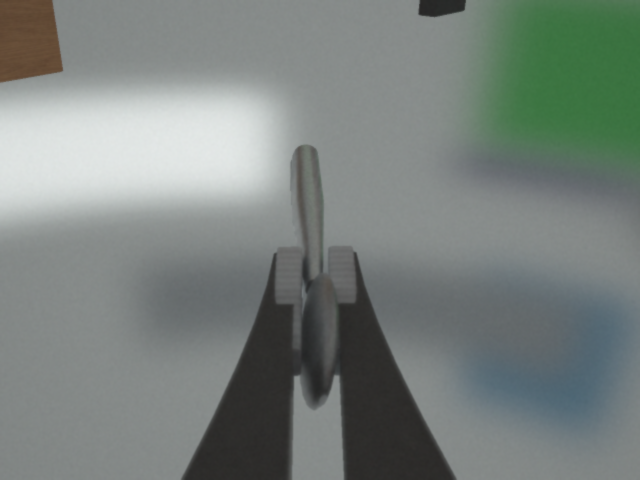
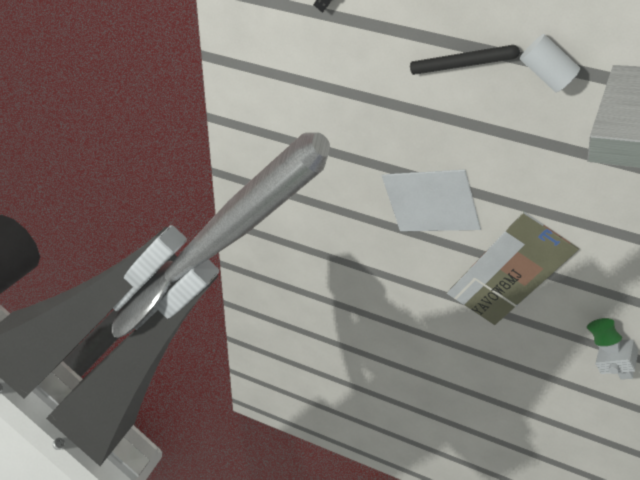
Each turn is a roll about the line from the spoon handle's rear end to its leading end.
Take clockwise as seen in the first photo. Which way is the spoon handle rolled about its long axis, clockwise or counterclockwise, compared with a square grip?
Clockwise
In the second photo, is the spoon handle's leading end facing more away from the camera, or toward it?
Toward
